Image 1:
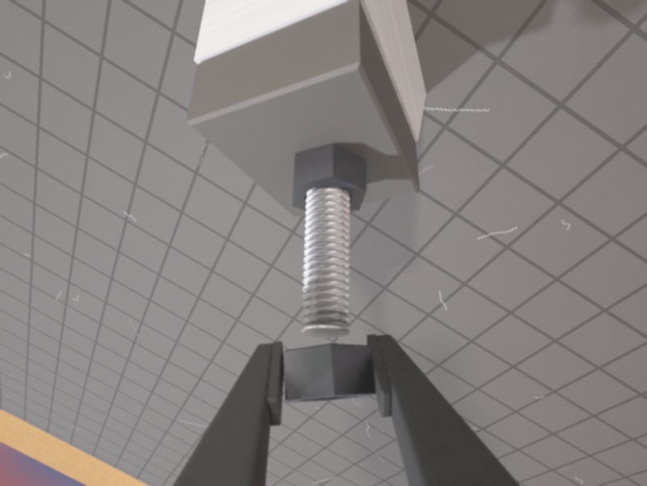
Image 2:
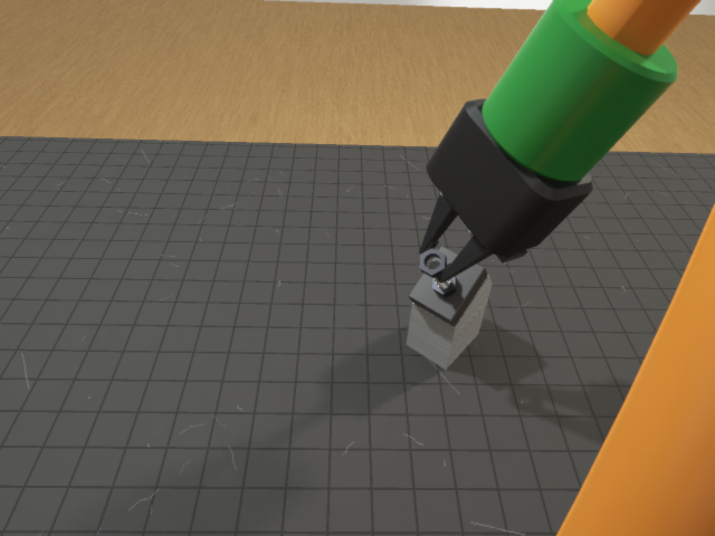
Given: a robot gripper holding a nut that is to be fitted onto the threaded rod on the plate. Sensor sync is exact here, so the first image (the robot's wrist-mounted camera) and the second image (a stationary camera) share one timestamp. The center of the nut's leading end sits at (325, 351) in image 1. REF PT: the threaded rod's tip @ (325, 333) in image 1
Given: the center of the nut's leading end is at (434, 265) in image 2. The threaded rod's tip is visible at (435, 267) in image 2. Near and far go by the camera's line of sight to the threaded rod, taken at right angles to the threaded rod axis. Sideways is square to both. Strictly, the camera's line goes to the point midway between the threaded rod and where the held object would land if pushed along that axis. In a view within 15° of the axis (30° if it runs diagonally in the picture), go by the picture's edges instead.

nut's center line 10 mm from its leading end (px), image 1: (328, 397)
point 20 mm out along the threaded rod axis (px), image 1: (323, 426)
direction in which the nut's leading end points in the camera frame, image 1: [-0.07, -0.91, 0.40]
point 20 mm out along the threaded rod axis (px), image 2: (429, 257)
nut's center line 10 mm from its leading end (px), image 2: (432, 261)
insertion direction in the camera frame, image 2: [0.33, 0.35, 0.88]
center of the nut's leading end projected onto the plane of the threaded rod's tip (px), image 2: (435, 266)
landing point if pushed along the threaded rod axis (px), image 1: (325, 333)
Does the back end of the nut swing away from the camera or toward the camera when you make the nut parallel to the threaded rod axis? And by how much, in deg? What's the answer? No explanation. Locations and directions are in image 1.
0 deg
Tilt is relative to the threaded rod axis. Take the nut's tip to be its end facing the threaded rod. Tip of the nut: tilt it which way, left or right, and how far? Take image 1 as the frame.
5° to the right
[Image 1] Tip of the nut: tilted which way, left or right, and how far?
5° to the left
